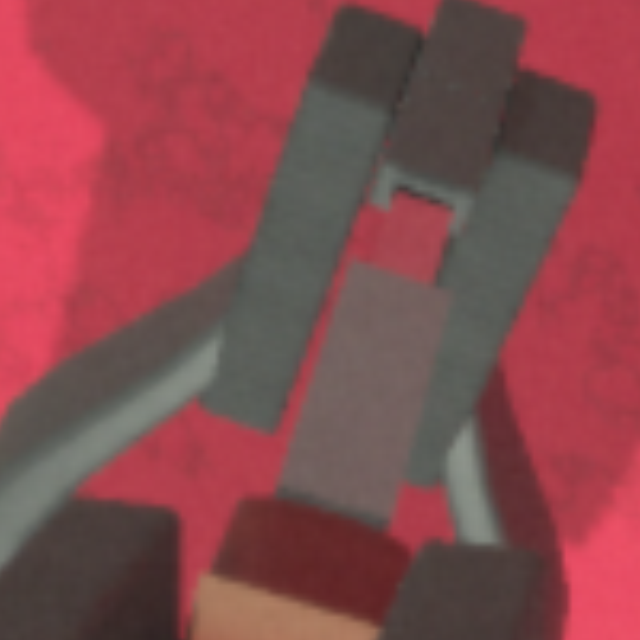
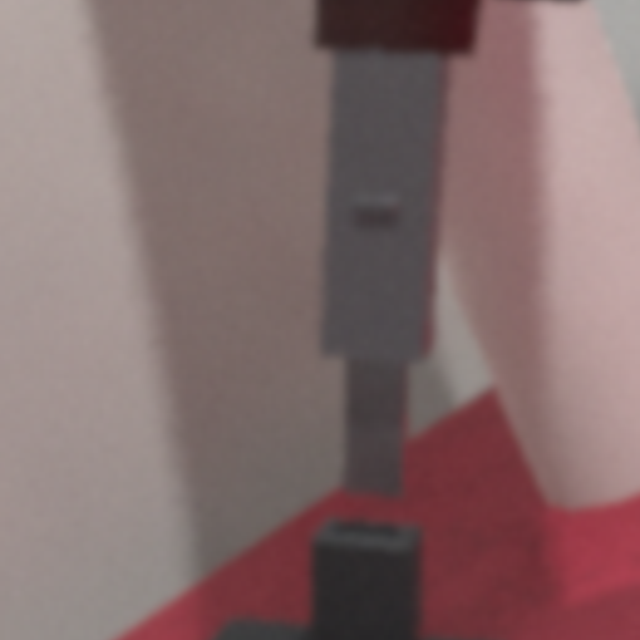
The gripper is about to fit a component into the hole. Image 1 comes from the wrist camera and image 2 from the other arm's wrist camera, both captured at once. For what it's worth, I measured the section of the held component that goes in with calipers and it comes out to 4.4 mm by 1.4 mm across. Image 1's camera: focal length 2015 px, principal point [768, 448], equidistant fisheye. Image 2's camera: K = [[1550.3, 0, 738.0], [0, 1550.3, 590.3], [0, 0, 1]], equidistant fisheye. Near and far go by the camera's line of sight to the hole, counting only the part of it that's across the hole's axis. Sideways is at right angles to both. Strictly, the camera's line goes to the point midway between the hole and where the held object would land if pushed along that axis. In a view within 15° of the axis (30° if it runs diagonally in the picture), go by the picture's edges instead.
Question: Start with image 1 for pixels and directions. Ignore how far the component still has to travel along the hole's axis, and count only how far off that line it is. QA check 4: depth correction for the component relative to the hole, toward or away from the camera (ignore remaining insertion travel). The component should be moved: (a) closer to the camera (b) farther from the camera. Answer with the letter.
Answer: b

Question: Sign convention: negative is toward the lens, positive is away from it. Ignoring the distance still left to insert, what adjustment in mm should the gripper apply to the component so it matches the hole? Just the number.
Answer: 1
